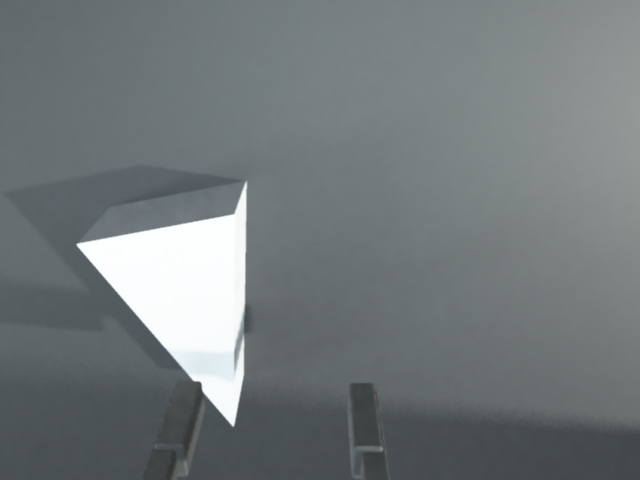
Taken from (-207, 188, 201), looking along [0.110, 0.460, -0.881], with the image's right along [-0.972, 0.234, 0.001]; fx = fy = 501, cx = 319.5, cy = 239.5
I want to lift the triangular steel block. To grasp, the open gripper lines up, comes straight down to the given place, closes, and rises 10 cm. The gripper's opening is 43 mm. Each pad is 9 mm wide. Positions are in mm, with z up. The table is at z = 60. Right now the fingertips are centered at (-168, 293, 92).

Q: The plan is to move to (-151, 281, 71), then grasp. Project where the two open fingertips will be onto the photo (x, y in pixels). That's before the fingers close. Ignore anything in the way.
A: (156, 329) and (288, 331)

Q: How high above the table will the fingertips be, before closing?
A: 11 mm

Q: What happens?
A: It's held firmly, and lifts cleanly.

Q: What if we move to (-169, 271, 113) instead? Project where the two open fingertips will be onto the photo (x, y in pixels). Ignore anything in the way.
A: (158, 393) and (338, 395)

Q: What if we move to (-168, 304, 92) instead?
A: (215, 419) and (355, 421)

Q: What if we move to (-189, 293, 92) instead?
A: (273, 382) and (420, 384)
